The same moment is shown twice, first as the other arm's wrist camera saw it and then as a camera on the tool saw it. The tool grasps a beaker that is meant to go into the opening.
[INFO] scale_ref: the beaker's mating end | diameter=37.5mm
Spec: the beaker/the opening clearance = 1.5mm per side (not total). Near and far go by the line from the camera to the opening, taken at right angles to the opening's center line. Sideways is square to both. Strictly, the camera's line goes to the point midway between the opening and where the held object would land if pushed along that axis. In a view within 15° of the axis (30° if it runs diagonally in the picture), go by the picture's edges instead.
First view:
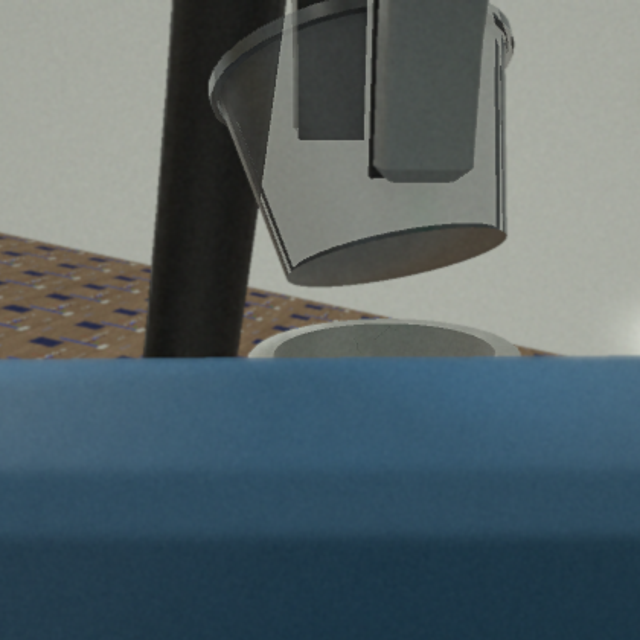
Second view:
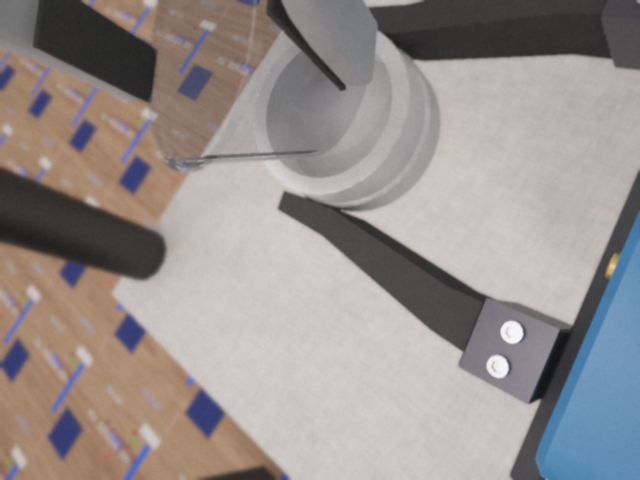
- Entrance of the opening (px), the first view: (384, 350)
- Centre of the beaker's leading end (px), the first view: (396, 260)
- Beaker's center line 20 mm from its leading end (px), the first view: (374, 145)
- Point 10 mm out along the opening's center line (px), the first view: (383, 297)
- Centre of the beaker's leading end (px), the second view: (315, 81)
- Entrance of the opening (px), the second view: (324, 107)
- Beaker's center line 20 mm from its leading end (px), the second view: (244, 60)
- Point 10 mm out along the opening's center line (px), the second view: (307, 95)
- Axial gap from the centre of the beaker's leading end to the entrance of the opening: 17.7 mm
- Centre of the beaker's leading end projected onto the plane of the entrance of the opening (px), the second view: (347, 105)
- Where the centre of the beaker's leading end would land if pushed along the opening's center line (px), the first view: (396, 361)
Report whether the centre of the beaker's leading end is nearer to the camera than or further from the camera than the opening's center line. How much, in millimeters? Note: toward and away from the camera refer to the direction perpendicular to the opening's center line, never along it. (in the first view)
Nearer, 6.6 mm
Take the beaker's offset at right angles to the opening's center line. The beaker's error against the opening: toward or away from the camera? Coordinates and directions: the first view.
Toward
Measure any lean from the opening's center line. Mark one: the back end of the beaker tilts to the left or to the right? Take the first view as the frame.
left
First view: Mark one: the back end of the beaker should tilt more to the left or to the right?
right
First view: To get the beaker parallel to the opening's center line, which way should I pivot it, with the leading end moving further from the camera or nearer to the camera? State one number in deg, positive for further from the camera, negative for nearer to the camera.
20
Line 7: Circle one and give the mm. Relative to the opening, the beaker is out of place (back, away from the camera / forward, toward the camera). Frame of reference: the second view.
Forward, toward the camera, 5.7 mm
